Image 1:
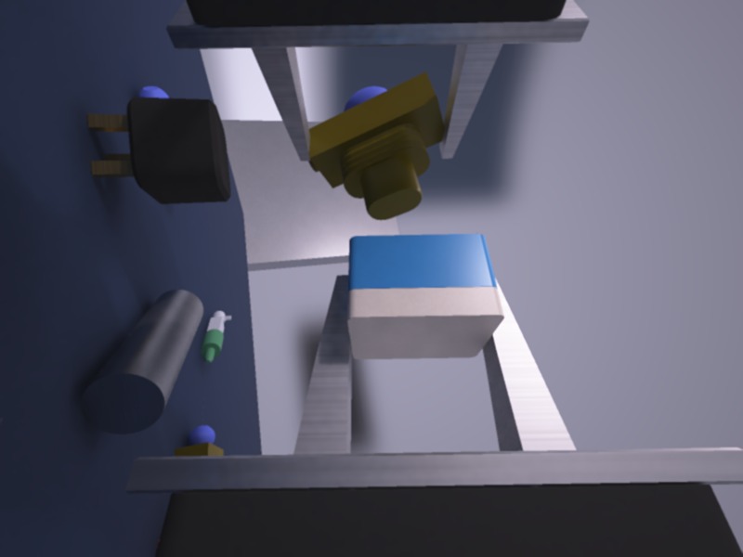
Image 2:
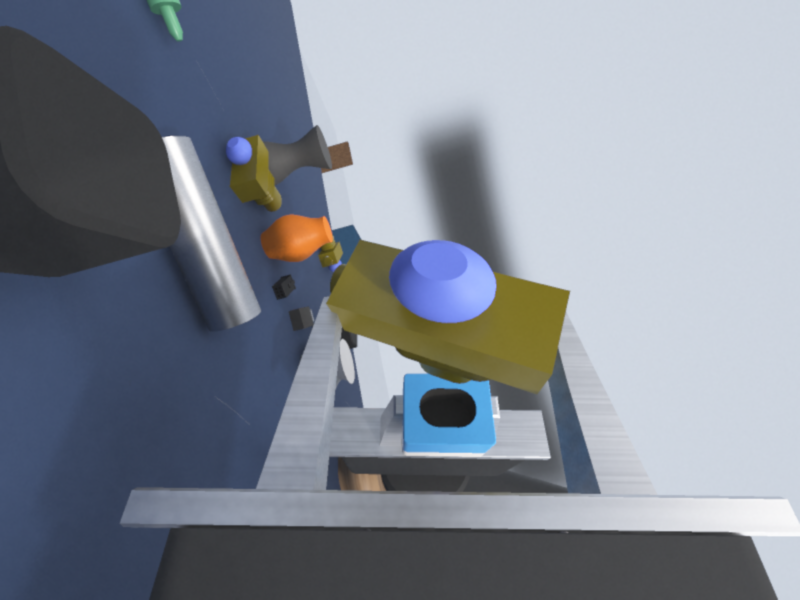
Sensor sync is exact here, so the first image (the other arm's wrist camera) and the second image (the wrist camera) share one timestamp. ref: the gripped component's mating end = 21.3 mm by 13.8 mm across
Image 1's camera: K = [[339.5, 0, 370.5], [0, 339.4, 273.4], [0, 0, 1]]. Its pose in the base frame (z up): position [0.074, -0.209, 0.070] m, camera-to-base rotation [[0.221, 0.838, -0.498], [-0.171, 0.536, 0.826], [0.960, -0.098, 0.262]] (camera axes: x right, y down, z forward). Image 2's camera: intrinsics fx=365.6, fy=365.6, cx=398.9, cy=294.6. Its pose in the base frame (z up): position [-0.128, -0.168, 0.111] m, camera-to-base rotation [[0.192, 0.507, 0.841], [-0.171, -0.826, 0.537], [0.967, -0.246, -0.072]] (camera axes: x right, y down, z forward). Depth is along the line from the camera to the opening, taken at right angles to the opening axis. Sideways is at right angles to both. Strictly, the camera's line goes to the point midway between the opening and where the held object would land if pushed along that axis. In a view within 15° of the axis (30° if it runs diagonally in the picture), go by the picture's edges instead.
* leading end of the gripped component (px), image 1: (394, 205)
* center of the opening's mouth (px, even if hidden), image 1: (412, 264)
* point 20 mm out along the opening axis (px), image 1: (407, 214)
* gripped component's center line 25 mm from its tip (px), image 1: (381, 157)
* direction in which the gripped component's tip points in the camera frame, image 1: [0.18, 0.87, -0.47]
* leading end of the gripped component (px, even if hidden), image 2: (448, 361)
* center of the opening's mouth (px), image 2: (447, 407)
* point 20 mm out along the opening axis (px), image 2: (455, 391)
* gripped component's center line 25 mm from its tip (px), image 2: (445, 333)
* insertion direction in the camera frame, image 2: [-0.02, 0.55, 0.84]
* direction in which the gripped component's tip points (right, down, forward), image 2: [0.15, 0.48, 0.87]
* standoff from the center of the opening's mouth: 31.1 mm
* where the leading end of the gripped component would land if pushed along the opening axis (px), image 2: (438, 390)
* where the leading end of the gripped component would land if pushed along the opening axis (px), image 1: (399, 277)

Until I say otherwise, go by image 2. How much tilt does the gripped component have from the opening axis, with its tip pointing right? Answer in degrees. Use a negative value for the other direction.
7

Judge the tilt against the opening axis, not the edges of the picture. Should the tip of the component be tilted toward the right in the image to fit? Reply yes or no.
no

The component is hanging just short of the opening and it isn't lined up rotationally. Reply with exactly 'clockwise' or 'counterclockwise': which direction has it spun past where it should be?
clockwise

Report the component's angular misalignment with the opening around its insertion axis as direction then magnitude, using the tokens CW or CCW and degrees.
CW 22

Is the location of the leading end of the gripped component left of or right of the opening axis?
left

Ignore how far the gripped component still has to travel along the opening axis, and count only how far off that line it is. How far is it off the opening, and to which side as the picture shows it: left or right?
5.8 mm to the left

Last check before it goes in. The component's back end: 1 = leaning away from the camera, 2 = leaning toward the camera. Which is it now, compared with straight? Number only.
2

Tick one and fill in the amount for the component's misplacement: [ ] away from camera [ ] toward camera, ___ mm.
Away from camera, 5.0 mm

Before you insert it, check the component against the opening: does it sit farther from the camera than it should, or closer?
Farther

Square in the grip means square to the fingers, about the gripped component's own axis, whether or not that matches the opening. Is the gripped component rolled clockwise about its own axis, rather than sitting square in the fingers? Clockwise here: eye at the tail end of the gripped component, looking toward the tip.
yes

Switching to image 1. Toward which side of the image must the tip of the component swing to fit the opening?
Left

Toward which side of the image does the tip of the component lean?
Right

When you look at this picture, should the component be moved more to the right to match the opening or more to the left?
right

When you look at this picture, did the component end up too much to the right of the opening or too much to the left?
left
